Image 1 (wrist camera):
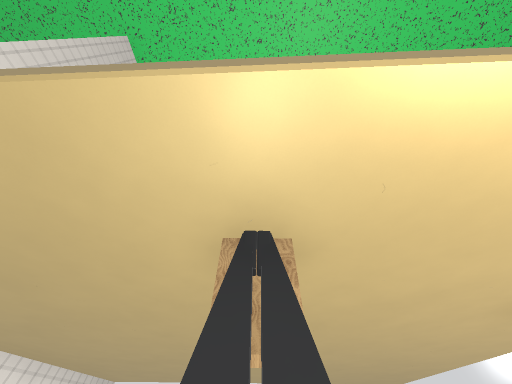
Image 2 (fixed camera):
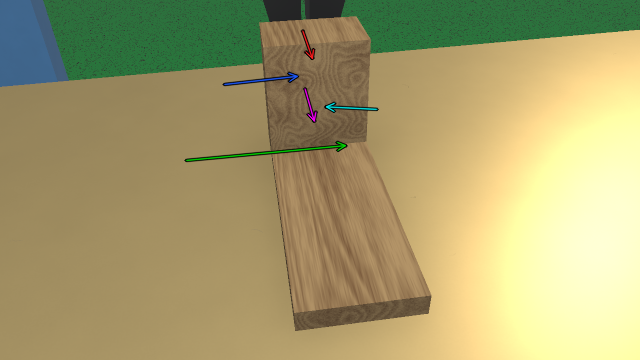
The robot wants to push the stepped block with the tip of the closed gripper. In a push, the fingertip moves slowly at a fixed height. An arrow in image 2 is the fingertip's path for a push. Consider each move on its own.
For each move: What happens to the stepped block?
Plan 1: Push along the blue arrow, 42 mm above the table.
It slides, and turns clockwise by about 20° (seen from above).
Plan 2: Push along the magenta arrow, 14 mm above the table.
It slides along with almost no turn.
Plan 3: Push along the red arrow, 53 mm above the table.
It slides along with almost no turn.
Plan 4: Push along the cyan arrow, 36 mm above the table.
It slides along with almost no turn.
